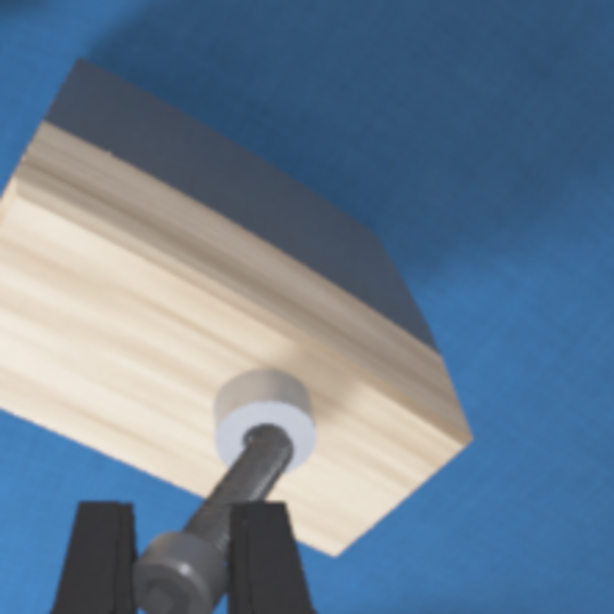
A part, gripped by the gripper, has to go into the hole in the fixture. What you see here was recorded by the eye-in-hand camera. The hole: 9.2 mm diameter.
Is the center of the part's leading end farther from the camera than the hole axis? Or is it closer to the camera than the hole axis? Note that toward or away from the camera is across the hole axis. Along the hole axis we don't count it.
Closer
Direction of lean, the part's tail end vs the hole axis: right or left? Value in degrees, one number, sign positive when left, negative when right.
+22
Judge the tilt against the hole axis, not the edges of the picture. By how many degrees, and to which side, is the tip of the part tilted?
22° to the right
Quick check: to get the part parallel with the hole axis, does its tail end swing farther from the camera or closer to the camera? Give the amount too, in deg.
16° farther
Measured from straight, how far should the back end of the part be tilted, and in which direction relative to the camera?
16°, away from the camera
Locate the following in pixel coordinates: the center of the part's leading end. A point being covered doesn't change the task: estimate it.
(273, 446)
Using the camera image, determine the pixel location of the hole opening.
(265, 441)
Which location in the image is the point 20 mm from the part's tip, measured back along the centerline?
(231, 506)
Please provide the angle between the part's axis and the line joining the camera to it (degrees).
34
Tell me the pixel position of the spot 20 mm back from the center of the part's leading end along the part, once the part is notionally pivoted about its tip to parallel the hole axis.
(282, 533)
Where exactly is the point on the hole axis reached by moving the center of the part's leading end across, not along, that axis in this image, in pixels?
(269, 477)
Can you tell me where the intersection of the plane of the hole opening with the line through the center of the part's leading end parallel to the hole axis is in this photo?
(269, 410)
